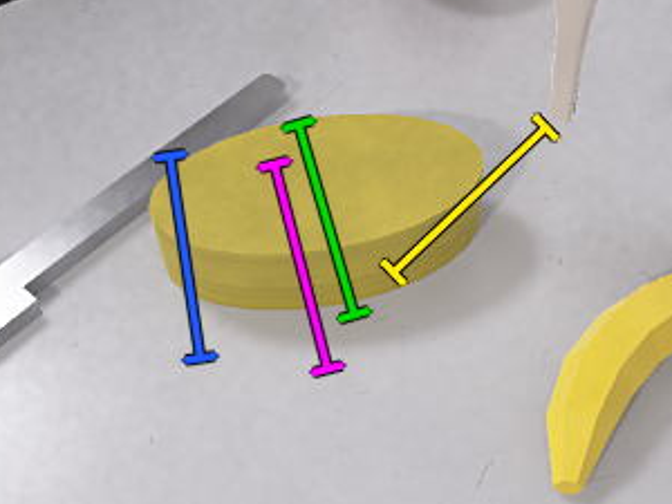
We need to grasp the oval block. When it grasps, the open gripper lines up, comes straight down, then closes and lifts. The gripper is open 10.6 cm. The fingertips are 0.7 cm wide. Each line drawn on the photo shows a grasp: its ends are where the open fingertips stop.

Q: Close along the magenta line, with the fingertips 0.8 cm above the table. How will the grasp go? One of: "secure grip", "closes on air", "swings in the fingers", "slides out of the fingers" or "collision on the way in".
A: secure grip
